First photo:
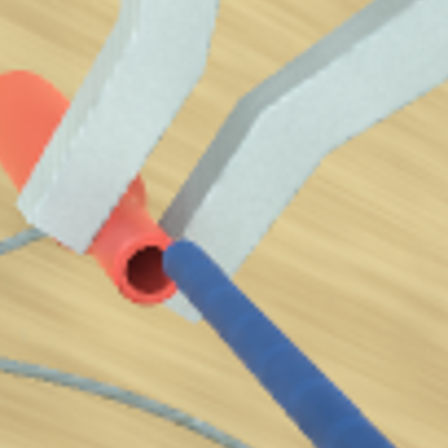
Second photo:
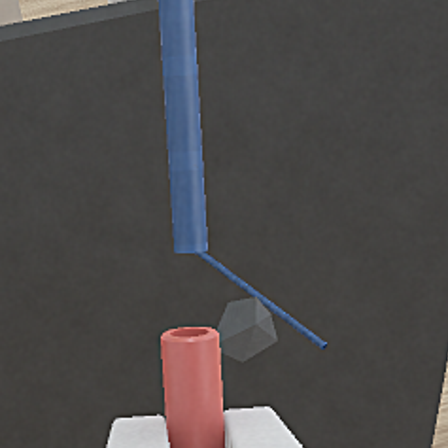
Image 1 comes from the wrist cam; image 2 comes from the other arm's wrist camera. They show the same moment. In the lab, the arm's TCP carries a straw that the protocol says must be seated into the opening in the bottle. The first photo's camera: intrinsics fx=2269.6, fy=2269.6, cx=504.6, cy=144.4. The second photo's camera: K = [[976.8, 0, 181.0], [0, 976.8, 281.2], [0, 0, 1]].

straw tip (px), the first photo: (182, 260)
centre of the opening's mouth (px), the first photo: (150, 270)
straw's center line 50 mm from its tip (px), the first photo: (290, 377)
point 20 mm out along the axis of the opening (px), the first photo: (183, 309)
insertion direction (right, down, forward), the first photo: [-0.31, -0.15, 0.94]
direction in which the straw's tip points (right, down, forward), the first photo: [-0.31, -0.15, 0.94]
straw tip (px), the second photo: (191, 250)
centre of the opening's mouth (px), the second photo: (189, 332)
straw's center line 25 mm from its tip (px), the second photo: (179, 58)
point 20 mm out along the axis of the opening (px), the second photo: (180, 188)
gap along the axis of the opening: 11.9 mm
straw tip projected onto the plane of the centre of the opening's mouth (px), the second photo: (196, 337)
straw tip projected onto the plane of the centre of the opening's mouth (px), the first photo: (163, 239)
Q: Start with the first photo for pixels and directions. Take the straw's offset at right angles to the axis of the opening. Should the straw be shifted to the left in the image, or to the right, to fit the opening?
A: It should be shifted to the left.
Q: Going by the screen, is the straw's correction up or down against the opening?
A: The correction is down on the screen.
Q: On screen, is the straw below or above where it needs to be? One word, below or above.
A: above
